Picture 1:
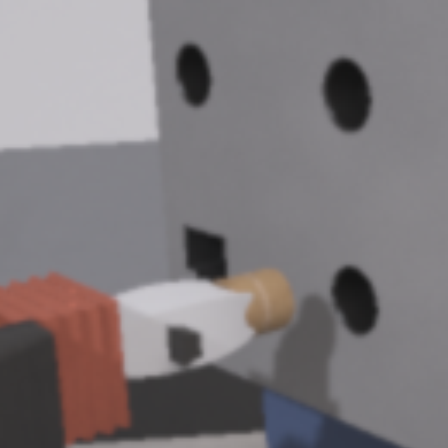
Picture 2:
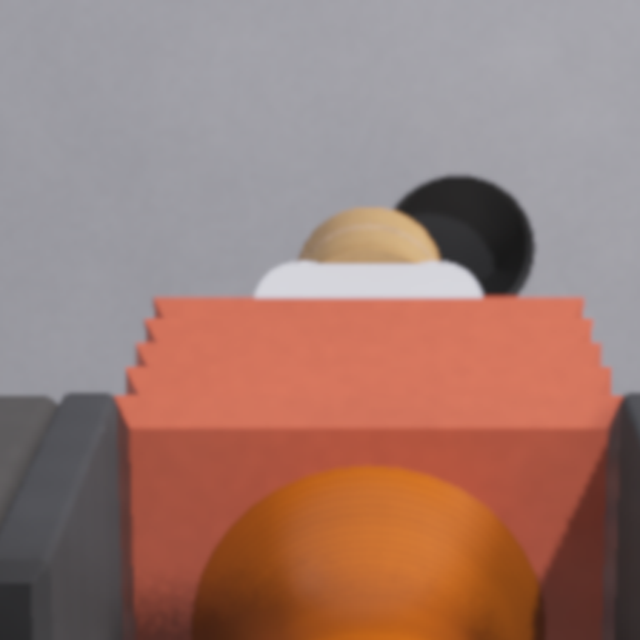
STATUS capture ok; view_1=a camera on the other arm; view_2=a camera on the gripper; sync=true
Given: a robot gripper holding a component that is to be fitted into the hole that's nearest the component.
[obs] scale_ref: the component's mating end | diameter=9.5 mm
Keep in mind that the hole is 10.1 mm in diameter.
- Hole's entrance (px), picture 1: [354, 300]
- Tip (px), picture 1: [276, 298]
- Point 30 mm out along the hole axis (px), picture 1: [191, 347]
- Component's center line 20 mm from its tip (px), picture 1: [164, 327]
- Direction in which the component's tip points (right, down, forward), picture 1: [0.81, -0.20, 0.55]
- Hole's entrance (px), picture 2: [457, 250]
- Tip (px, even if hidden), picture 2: [368, 275]
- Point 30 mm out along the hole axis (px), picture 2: [495, 410]
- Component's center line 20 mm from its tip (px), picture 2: [368, 387]
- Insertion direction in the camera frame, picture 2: [-0.02, -0.18, 0.98]
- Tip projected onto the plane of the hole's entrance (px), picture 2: [366, 232]
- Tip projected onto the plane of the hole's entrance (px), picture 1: [327, 284]
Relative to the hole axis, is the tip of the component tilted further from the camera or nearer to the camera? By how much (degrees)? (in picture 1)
1 deg nearer
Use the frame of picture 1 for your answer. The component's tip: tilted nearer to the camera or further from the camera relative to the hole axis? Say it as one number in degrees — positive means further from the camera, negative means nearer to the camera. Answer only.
-1
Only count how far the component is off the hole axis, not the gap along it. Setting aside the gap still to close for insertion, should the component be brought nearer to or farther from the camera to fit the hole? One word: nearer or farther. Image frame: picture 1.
nearer
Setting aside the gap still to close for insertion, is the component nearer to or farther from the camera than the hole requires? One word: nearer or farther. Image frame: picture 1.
farther
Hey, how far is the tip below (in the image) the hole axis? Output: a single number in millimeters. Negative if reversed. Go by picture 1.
-4
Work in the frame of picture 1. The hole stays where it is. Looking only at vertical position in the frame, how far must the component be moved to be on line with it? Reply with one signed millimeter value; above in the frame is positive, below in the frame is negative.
-4 mm
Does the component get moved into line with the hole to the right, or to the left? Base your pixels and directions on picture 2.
right
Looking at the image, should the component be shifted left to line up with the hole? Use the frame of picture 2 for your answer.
No
